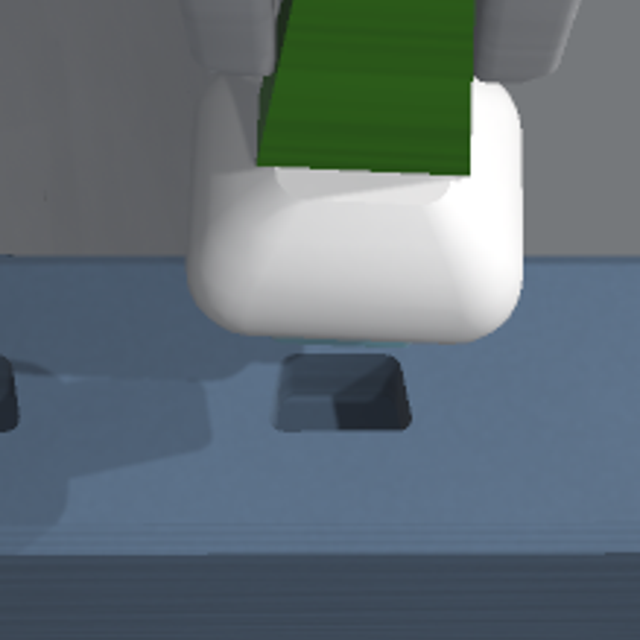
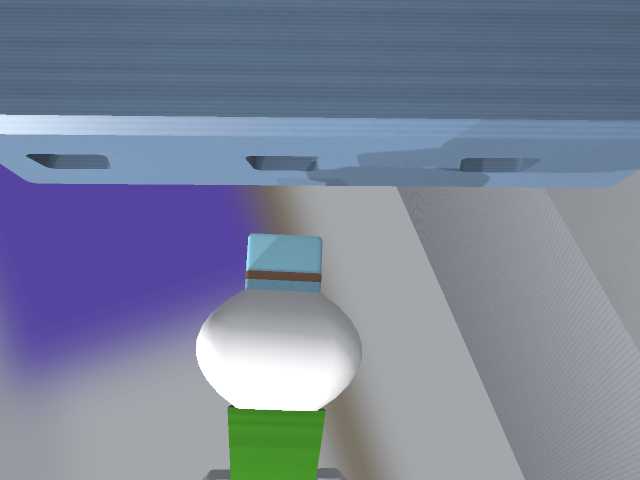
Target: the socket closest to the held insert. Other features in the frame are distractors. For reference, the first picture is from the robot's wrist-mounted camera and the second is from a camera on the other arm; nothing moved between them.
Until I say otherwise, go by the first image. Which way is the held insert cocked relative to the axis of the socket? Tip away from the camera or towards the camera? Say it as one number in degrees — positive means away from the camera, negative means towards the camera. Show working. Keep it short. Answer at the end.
If it were straight, the held insert would be seen about 27° from end-on
It's seen about 27° from end-on
Its rear end leans 27 - 27 = 0°
Answer: 0
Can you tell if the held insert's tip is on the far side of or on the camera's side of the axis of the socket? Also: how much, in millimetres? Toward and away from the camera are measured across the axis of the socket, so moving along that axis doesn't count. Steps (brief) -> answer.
The first image: tip at (341, 311), socket at (340, 392)
The second image: tip at (285, 238), socket at (285, 163)
Let g be the gap along the axis, d the offset away from the first image's camera, and s the offset to the right in the first image
s ≈ -0.2 mm
In the first image it looks 5.2 mm out along the axis: 0.41 g + 0.91 d = 5.2
In the second image it looks 9.4 mm out along the axis: 0.95 g + 0.31 d - 0.01 s = 9.4
Solving: g = 9.4 mm, d = 1.5 mm
Answer: Far side, 1.5 mm
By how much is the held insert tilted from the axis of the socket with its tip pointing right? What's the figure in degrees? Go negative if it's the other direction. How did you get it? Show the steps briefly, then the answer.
Tip at (341, 311)
30 mm back along its center line: (377, 31)
If it were straight, that would be at (355, 30)
The difference has a component of 22.5 px right
At about 20.54 px/mm, that's 22.5 / 20.54 = 1.1 mm
Its rear end leans asin(1.1 / 30) = 2° that way, so its tip points left
Answer: -2
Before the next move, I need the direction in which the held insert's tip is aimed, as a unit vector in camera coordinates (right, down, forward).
[-0.06, 0.30, 0.95]
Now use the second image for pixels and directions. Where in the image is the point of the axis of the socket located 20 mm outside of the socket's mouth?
(283, 322)
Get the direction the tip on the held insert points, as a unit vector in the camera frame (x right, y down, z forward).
[0.04, -0.98, 0.20]
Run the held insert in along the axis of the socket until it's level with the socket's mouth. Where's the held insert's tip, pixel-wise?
(286, 167)
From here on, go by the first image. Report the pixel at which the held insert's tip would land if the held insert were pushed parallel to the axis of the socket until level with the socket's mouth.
(338, 373)
